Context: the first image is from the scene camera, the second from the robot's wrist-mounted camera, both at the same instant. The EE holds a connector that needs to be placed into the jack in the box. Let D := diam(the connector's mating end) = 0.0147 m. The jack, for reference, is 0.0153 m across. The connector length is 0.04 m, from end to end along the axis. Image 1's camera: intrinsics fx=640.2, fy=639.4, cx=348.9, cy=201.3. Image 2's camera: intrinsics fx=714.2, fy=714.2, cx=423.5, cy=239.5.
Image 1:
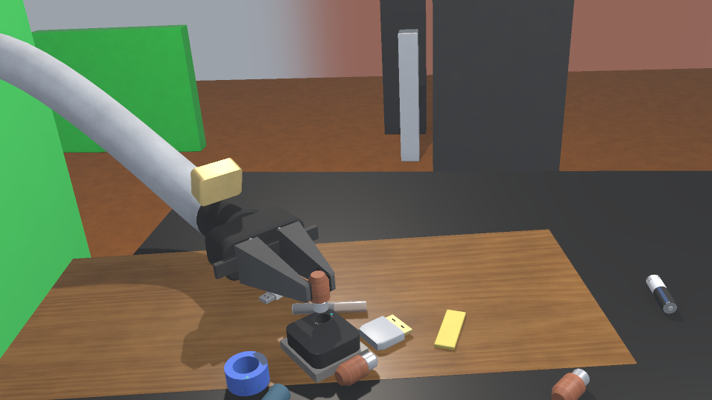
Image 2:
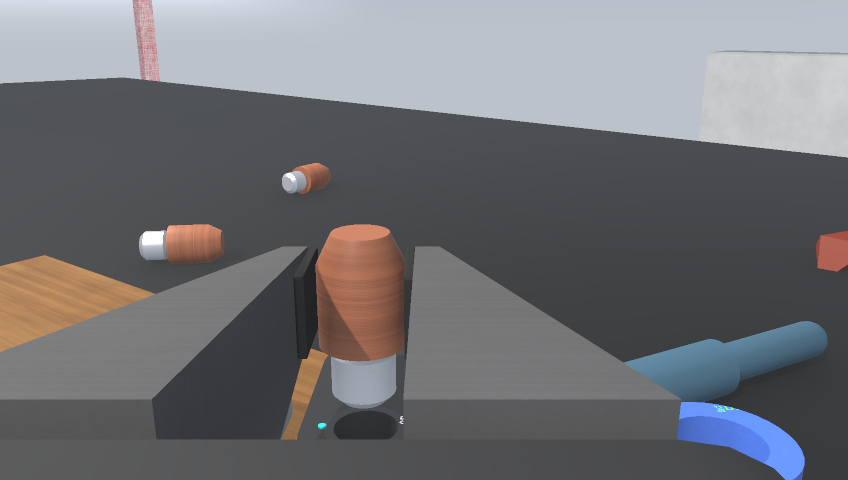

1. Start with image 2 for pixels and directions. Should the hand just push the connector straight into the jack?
Not yet. Shift the connector 1.2 mm to the far side. Then slide it straight in.
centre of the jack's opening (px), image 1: x=322, y=318
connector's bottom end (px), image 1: x=320, y=310
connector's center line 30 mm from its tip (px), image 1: x=318, y=283
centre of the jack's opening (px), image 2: x=365, y=427
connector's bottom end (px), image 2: x=364, y=397
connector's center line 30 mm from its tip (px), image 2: x=361, y=274
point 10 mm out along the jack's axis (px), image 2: x=364, y=389
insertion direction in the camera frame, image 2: [0.00, 0.96, 0.29]
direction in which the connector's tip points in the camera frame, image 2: [0.00, 0.96, 0.29]
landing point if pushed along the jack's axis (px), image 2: x=365, y=430
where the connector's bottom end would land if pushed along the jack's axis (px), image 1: x=321, y=317
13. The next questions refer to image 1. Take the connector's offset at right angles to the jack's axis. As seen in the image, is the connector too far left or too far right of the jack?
Too far left
